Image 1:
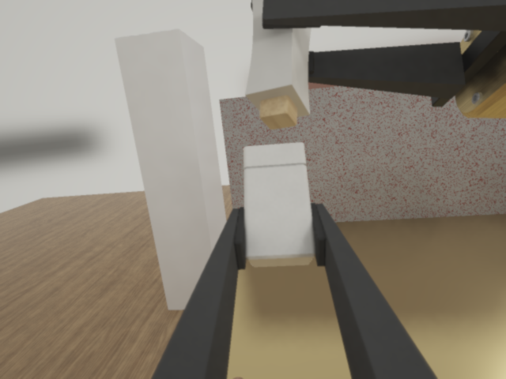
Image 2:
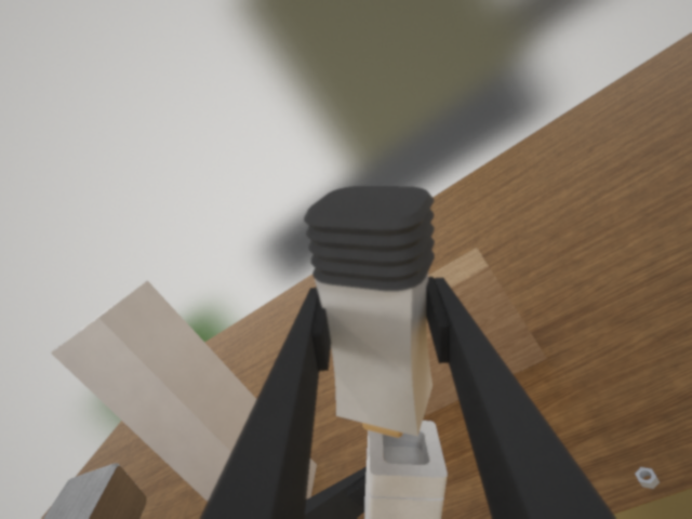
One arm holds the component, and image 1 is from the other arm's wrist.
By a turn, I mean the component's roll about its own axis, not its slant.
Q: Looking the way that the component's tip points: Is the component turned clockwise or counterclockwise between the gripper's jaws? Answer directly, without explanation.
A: Clockwise
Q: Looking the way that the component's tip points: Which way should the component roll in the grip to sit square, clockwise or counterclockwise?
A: Counterclockwise
